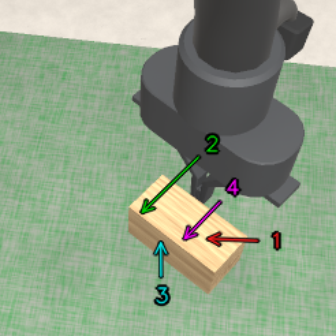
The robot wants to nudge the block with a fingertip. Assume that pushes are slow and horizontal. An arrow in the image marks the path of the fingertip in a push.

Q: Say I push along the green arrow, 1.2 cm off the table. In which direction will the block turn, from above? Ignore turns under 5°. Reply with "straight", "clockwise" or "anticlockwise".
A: anticlockwise
